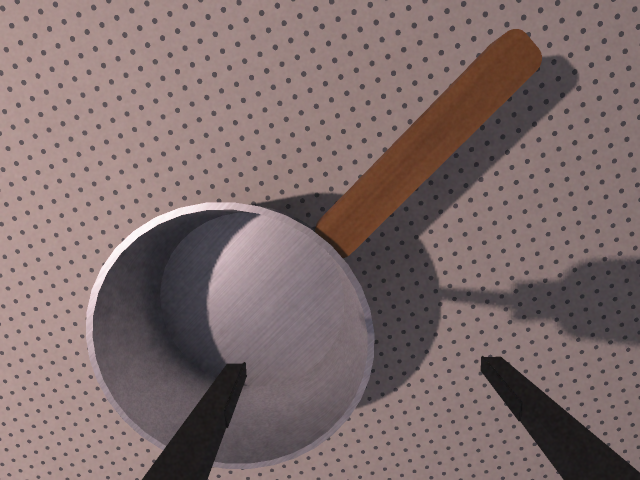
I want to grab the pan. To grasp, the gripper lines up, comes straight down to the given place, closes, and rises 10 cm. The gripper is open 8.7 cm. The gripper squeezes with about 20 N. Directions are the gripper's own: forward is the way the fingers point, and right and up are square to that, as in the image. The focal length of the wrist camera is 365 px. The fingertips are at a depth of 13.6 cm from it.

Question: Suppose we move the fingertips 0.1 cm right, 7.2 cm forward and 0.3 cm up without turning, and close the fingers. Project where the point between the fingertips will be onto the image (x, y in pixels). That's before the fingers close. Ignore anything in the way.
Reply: (352, 292)

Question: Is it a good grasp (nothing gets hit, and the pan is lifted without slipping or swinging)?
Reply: No

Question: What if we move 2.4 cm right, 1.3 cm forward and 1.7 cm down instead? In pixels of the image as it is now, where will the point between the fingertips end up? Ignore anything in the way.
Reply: (418, 385)

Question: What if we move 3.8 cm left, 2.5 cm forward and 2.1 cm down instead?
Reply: (273, 380)

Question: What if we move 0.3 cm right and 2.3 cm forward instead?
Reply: (365, 337)
